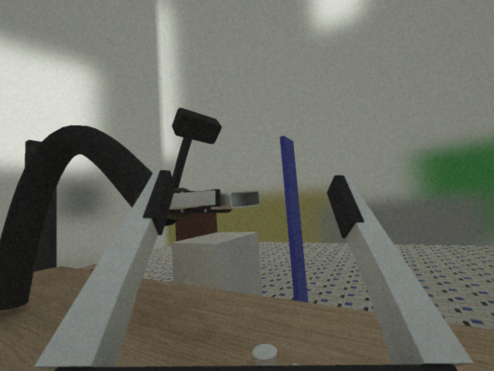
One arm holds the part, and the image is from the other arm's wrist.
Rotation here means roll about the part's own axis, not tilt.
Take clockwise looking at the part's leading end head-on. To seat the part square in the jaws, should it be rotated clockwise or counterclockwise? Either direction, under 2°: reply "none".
clockwise
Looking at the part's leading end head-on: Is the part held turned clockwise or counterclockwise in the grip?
counterclockwise
